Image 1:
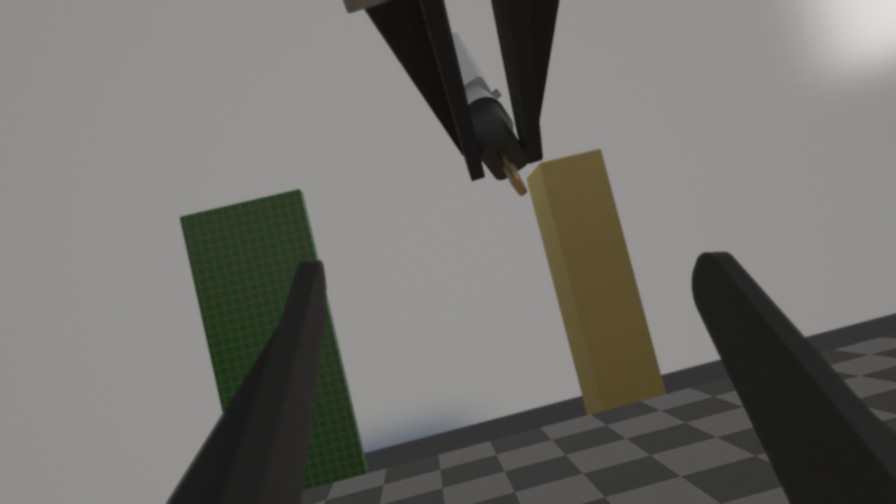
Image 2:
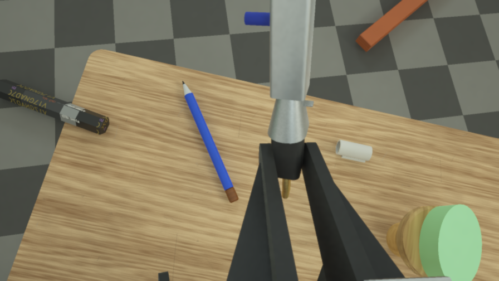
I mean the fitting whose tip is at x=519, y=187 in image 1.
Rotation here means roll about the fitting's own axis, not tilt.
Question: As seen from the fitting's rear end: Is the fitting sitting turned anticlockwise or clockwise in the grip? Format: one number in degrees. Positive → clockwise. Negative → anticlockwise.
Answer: 19
